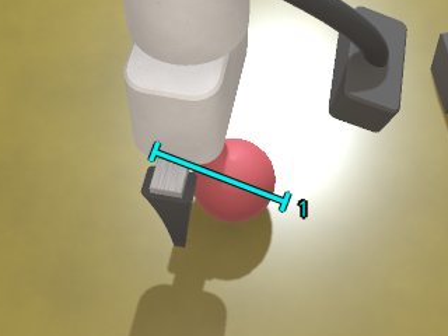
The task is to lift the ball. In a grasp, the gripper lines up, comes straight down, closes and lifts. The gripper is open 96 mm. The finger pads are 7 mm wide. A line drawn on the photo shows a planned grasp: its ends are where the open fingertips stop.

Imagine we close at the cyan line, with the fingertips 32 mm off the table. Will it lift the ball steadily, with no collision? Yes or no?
Yes
